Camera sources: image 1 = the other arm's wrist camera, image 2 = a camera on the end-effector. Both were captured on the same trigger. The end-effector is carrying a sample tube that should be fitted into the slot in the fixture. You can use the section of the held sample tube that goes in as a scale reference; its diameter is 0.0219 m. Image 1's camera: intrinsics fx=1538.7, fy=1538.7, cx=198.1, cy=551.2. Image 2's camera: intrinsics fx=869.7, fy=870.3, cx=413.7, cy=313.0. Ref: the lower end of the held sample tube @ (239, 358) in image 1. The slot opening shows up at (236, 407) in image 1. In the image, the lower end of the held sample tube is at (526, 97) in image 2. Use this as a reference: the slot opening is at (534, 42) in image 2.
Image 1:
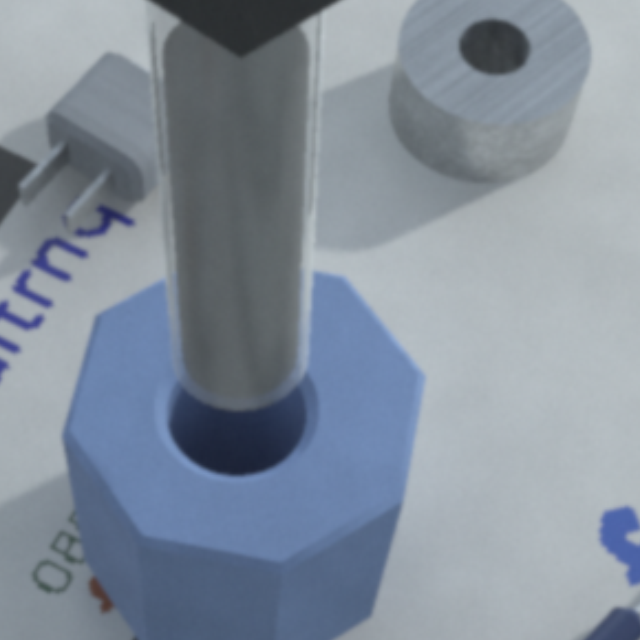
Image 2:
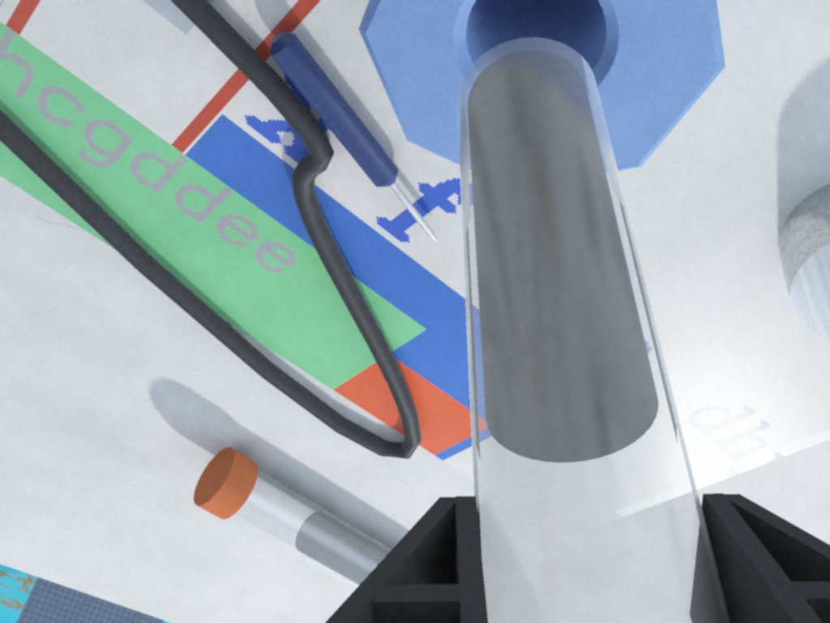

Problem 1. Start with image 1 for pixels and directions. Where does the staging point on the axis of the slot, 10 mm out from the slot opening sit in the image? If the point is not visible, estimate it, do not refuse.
(237, 378)
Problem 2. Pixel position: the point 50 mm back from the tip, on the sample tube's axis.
(236, 124)
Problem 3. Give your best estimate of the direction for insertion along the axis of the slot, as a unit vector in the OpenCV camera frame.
[0.00, 0.40, 0.92]
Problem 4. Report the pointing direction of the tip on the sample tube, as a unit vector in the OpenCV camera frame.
[0.03, 0.51, 0.86]
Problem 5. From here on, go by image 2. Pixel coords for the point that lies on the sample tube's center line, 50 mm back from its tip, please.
(559, 332)
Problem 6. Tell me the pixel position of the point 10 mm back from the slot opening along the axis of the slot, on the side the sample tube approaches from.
(532, 73)
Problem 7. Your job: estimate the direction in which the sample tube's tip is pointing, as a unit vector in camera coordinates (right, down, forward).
[0.01, -0.72, 0.69]
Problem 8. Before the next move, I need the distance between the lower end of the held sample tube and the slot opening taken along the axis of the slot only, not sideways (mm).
17.4 mm
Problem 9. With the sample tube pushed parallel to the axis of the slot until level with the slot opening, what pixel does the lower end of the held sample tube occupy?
(531, 41)
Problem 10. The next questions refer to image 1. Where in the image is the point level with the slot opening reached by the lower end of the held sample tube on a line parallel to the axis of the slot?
(237, 411)
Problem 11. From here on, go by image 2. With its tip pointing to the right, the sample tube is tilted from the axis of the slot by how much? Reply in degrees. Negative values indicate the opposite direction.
-7
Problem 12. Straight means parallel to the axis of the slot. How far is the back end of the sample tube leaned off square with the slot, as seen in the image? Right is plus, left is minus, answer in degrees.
7°
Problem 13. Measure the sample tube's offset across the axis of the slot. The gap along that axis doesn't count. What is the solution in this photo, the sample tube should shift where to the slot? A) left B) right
B
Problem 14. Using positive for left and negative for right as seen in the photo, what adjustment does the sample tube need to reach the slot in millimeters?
-0.6 mm
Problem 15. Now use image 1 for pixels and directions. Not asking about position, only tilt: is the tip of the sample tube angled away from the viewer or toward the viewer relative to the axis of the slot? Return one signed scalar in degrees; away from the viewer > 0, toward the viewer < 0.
-7
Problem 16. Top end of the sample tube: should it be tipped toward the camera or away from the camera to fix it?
toward
